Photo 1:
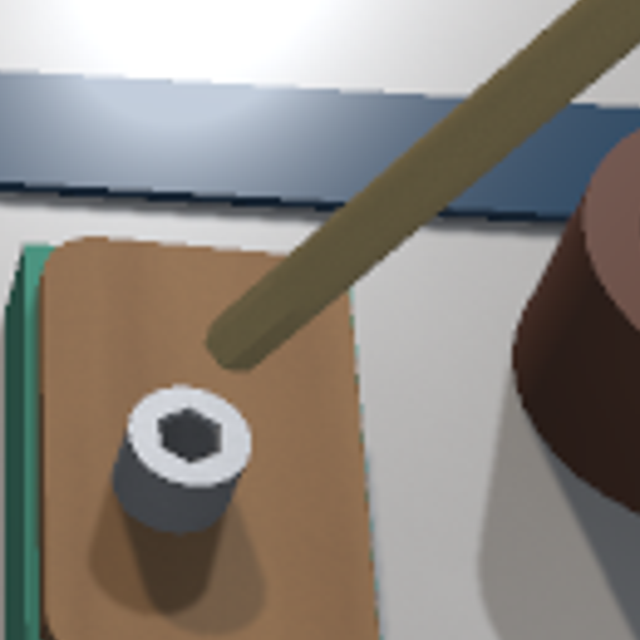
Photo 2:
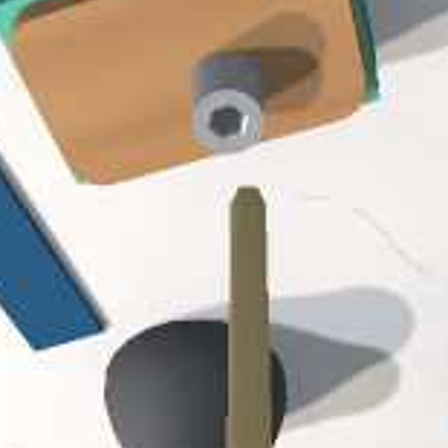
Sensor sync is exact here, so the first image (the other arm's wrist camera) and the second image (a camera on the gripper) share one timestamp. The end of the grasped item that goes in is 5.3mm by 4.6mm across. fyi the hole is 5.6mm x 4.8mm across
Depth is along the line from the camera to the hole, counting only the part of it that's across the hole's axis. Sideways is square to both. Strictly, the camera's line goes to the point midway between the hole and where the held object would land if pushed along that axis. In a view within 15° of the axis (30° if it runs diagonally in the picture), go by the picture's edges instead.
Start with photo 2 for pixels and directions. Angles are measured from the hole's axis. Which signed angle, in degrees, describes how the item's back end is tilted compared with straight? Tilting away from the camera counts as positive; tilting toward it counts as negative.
-21°

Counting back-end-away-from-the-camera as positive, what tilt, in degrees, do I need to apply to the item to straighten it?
21 degrees

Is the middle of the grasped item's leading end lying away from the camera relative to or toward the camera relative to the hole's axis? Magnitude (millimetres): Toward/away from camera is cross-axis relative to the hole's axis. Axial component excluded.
0.2 mm toward
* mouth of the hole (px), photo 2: (227,123)

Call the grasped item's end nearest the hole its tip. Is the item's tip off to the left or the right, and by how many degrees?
The right, 2°

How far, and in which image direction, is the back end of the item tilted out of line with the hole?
2° to the left
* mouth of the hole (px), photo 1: (190,435)
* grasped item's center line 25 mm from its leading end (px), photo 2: (248,287)
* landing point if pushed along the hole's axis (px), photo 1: (186,455)
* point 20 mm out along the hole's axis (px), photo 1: (245,291)
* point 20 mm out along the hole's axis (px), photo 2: (234,231)
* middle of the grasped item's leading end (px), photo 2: (248,202)
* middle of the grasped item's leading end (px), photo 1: (227,349)

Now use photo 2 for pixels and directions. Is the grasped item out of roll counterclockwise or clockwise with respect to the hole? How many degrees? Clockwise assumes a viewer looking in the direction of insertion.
17° clockwise

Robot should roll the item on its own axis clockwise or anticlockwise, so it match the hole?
anticlockwise
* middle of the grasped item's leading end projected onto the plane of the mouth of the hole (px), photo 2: (243,121)

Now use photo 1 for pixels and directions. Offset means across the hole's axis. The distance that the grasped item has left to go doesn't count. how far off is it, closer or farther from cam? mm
closer, 2.3 mm

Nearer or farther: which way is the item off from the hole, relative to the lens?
Nearer

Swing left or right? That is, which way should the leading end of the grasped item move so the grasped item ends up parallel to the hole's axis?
right

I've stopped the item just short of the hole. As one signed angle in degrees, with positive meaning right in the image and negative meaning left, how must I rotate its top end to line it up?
-21°
